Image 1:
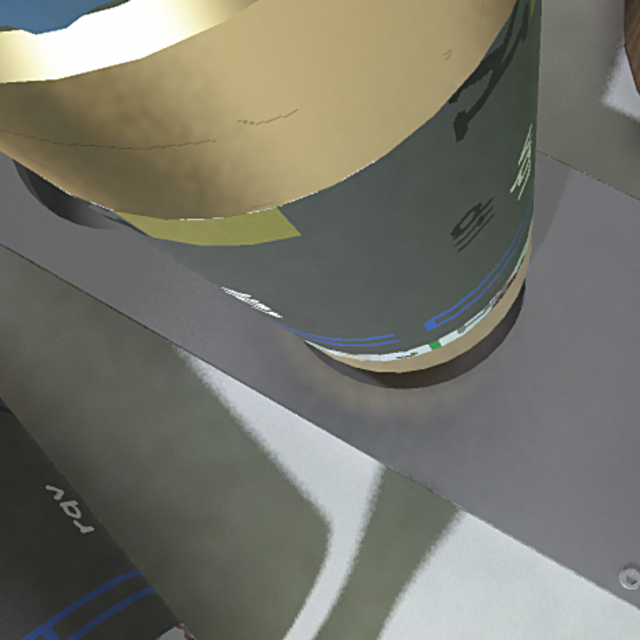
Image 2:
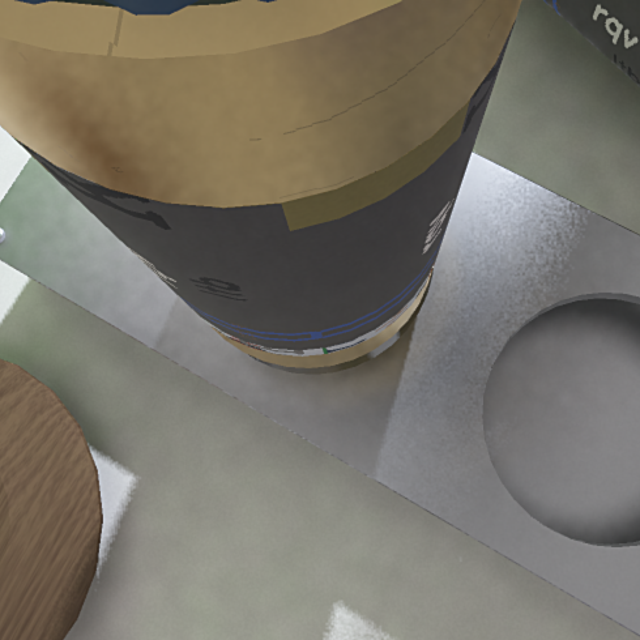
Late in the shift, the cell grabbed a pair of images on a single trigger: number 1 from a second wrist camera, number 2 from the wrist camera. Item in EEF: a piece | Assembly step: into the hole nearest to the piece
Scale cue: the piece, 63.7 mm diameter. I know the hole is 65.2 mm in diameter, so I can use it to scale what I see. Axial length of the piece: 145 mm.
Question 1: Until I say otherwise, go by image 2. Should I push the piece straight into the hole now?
Not yet. Tilt the piece's tail end 8.1 degrees left, pivoting on its leading end. Shift the piece 1.1 mm left and 1.3 mm up in the image. Then slide it straight in.
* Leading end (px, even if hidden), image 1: (397, 243)
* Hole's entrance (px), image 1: (402, 264)
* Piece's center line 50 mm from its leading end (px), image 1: (349, 154)
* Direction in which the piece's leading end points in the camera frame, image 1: [0.21, 0.15, 0.97]
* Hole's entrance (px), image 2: (316, 256)
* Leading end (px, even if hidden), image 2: (309, 246)
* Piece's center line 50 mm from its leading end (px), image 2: (288, 159)
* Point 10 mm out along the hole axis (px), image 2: (308, 245)
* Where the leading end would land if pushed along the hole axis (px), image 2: (319, 261)
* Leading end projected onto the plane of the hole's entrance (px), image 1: (398, 260)
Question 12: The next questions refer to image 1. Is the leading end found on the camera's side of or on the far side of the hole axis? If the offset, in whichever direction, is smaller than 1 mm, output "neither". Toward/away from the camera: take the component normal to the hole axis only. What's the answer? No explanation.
Far side
